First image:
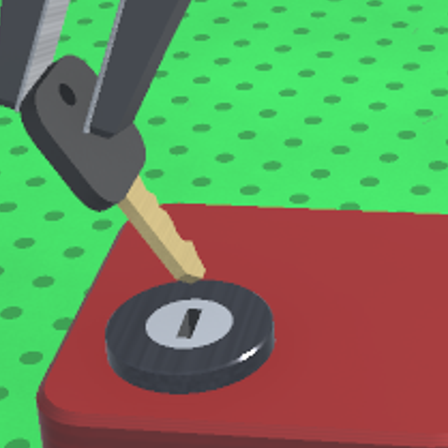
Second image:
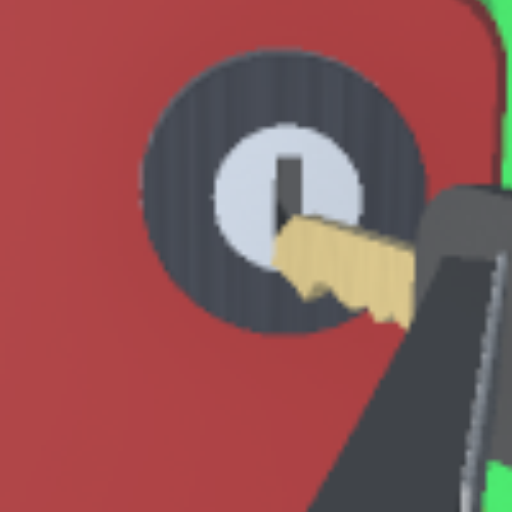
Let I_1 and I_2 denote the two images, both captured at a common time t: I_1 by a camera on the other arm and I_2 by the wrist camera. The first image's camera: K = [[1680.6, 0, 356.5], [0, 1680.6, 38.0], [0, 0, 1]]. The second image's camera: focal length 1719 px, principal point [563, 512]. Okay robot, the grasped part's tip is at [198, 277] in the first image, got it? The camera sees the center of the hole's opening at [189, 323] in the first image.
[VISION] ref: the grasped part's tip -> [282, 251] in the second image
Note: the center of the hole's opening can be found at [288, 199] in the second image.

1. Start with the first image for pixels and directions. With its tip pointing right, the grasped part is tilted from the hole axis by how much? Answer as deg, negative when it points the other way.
31

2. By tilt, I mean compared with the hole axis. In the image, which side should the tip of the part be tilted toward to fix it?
Left

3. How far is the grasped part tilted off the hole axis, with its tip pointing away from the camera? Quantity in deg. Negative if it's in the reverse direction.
-11

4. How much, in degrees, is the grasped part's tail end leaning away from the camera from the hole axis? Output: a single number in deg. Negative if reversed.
11

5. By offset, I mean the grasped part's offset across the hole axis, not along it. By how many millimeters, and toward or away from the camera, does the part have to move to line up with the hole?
3.0 mm toward the camera.

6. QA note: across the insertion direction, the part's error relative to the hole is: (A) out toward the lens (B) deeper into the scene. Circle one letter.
B

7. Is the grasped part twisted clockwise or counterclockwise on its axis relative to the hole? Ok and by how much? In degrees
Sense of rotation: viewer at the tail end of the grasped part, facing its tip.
clockwise, 2°

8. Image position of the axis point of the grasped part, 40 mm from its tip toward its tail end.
[49, 86]

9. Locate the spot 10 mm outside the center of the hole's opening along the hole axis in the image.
[184, 271]

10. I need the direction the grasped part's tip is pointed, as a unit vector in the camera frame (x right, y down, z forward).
[0.56, 0.79, 0.25]

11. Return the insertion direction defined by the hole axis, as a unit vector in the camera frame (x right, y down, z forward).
[0.03, 0.91, 0.41]

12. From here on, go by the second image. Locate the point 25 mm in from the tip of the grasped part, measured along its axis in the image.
[469, 315]

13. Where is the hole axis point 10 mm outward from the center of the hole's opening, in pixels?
[300, 222]

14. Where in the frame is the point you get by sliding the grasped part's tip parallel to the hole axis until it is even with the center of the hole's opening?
[275, 235]

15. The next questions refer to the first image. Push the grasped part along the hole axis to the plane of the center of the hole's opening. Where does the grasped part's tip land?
[201, 312]

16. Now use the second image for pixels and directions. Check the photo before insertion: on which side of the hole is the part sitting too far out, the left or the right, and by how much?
The left, 1.5 mm

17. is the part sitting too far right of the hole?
no
